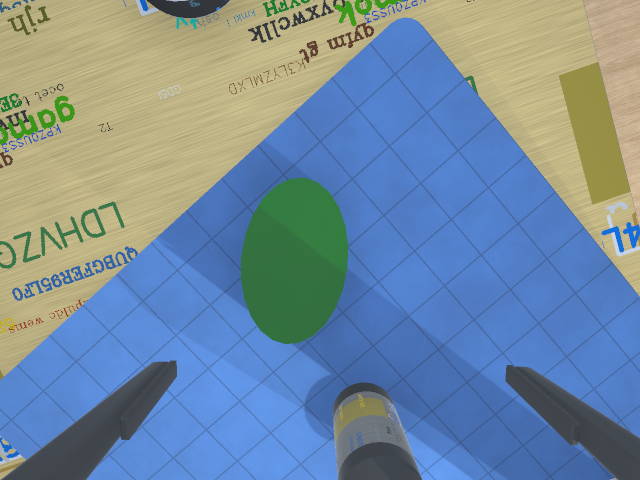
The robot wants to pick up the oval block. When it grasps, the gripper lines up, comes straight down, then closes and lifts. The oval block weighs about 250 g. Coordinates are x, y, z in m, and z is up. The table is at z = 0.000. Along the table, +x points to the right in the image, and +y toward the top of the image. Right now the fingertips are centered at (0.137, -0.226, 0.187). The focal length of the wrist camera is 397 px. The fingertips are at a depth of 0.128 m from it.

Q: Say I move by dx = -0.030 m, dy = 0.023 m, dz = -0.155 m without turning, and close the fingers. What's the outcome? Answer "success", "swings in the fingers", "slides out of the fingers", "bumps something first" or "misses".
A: success
